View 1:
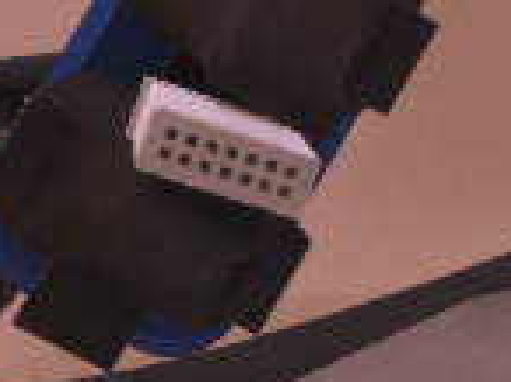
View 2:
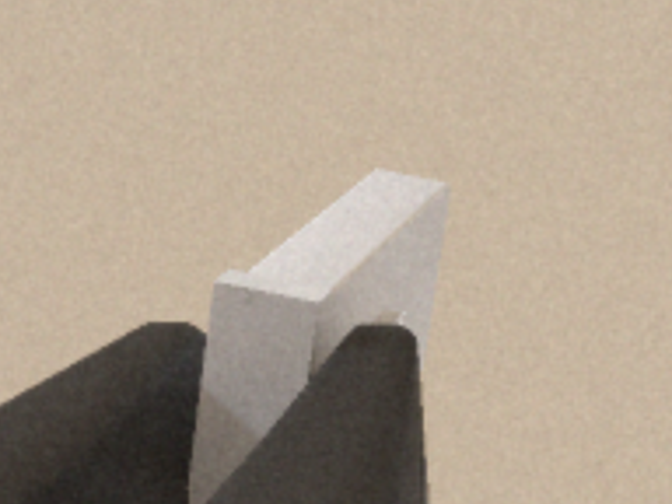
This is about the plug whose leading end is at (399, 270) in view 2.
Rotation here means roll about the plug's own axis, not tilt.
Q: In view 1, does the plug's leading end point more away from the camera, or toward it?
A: toward
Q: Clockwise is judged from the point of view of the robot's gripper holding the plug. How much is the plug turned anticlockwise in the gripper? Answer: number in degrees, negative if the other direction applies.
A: -11
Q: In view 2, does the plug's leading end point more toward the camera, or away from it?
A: away
